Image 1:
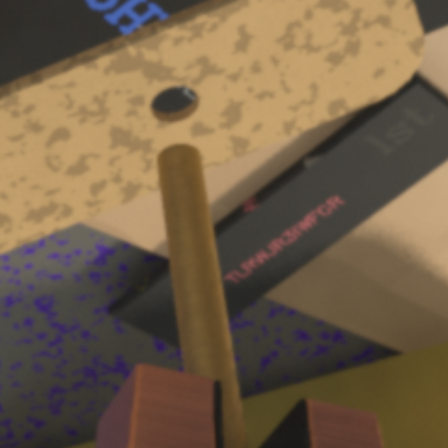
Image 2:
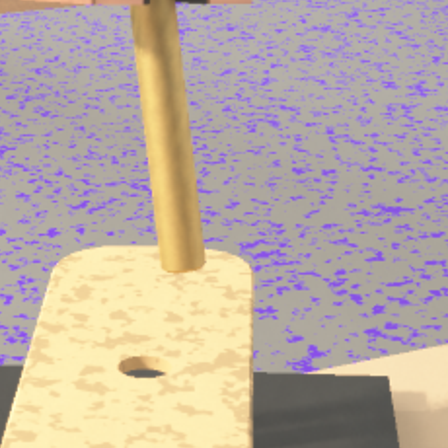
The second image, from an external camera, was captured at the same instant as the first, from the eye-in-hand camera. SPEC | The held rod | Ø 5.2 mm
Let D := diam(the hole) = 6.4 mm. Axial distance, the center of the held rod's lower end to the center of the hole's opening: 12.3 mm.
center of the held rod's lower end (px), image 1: (178, 154)
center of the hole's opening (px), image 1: (174, 104)
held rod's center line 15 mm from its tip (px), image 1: (195, 269)
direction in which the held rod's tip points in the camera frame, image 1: [-0.12, -0.71, 0.69]
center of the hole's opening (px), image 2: (144, 366)
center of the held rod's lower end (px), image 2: (183, 268)
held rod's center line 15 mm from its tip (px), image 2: (168, 140)
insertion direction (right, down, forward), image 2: [0.01, 0.96, 0.27]
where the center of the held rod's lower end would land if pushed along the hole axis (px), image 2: (183, 366)
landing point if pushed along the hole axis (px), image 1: (159, 83)
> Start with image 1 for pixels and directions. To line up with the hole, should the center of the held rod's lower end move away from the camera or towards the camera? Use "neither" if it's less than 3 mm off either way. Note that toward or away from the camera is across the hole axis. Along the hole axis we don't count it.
away
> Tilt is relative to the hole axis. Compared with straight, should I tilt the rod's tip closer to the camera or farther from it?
Farther from the camera.
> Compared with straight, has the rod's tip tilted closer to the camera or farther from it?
Closer to the camera.
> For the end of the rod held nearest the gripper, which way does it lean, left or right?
left
